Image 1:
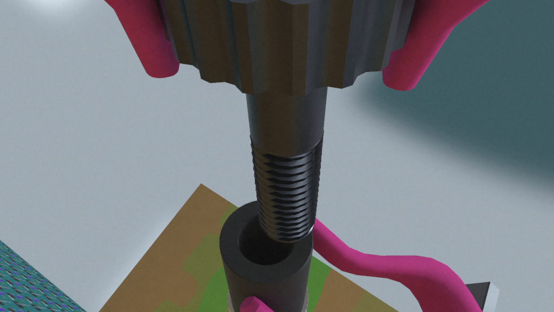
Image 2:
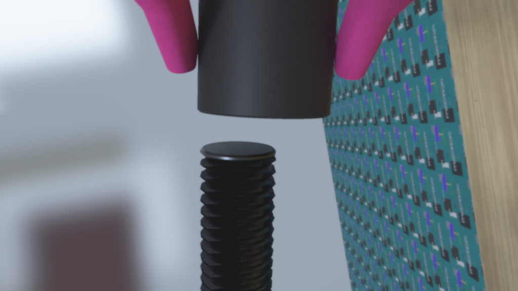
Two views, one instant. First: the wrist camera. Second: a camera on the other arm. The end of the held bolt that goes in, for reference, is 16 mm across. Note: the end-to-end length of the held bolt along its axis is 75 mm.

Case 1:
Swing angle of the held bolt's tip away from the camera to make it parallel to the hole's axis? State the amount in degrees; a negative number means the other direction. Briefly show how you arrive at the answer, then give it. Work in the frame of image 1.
If it were straight, the held bolt would be seen about 31° from end-on
It's seen about 31° from end-on
Its tail end leans 31 - 31 = 0°
=> 0
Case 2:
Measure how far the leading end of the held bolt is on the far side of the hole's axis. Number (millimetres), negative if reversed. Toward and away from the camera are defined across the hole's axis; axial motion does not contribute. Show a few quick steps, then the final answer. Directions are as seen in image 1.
Image 1: tip at (287, 219), hole at (266, 238)
Image 2: tip at (238, 147), hole at (263, 113)
Let g be the gap along the axis, d the offset away from image 1's camera, and s the offset to the right in image 1
s ≈ 5.9 mm
In image 1 it looks 4.9 mm out along the axis: 0.48 g + 0.88 d - 0.05 s = 4.9
In image 2 it looks 7.2 mm out along the axis: 1.0 g - 0.04 d + 0.06 s = 7.2
Solving: g = 6.9 mm, d = 2.1 mm
=> 2.1
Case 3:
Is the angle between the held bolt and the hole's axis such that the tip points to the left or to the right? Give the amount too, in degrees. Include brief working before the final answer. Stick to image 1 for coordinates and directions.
Tip at (287, 219)
50 mm back along its center line: (286, 78)
If it were straight, that would be at (294, 78)
The difference has a component of 8.7 px to the left
At about 5.41 px/mm, that's 8.7 / 5.41 = 1.6 mm
Its tail end leans asin(1.6 / 50) = 2° that way, so its tip points to the right
=> right, 2 degrees
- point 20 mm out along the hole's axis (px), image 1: (265, 199)
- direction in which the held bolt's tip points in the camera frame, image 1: [0.03, 0.64, 0.77]
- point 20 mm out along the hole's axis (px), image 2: (259, 203)
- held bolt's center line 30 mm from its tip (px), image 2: (236, 280)
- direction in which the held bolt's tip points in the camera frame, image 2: [0.02, -0.98, -0.20]
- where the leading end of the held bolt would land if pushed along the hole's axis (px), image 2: (239, 113)
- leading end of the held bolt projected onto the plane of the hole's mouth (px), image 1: (286, 231)
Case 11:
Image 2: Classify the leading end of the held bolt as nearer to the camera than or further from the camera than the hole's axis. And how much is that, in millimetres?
nearer, 3.9 mm
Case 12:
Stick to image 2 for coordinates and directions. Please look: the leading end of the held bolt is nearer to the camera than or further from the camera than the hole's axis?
nearer
